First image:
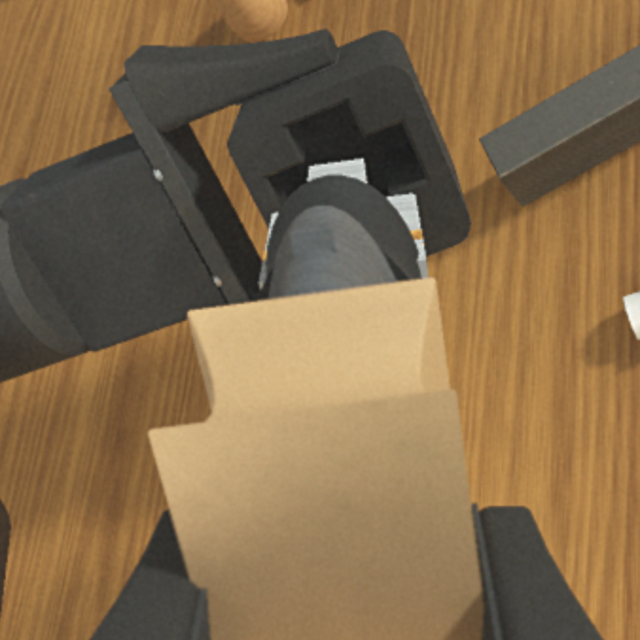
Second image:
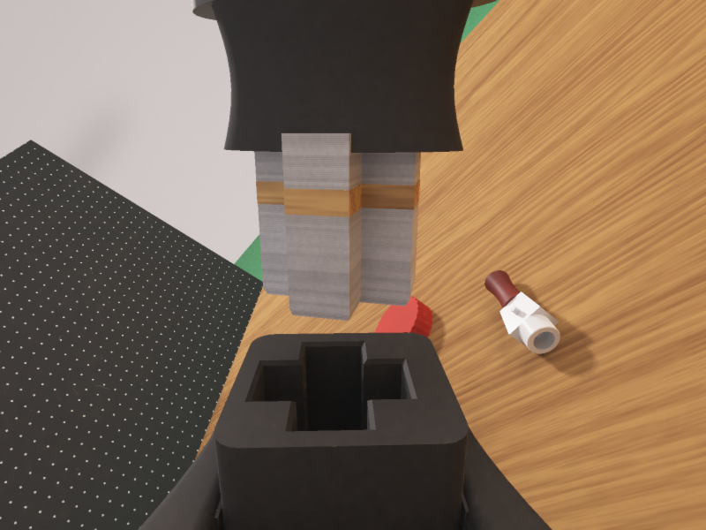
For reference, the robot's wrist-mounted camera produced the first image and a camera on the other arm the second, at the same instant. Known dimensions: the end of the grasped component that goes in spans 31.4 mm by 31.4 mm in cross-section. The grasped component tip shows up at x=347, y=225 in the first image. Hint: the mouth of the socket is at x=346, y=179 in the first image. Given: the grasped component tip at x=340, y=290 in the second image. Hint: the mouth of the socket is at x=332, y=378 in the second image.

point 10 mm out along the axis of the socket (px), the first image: x=346, y=194
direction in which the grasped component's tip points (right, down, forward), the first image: [-0.03, -0.38, 0.92]
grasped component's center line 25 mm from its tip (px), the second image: x=339, y=175
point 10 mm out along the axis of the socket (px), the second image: x=331, y=339
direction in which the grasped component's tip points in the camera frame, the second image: [0.00, 0.96, 0.29]
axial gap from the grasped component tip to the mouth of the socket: 22 mm
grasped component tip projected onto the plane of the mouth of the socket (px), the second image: x=341, y=379
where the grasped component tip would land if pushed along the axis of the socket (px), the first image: x=347, y=187
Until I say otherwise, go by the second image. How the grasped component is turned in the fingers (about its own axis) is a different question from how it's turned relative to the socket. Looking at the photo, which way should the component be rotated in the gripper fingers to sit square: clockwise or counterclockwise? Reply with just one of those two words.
clockwise
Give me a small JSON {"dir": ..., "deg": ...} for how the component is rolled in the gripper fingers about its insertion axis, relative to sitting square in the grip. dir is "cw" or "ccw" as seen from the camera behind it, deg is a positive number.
{"dir": "ccw", "deg": 9}
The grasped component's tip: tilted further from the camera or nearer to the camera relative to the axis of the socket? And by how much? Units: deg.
0 degrees
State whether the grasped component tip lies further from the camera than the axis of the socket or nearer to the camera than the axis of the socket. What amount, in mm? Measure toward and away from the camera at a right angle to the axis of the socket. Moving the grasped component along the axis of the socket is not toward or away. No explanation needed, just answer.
1 mm nearer
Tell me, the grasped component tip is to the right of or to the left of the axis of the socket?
right
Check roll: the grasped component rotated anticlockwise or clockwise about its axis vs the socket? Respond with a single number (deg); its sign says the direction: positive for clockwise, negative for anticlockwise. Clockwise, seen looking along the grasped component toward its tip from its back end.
15
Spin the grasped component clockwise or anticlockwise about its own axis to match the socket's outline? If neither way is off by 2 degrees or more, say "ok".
anticlockwise
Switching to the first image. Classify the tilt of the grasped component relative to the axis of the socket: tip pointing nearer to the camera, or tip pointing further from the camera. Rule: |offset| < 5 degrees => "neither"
neither
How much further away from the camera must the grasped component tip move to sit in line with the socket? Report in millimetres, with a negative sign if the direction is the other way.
-2
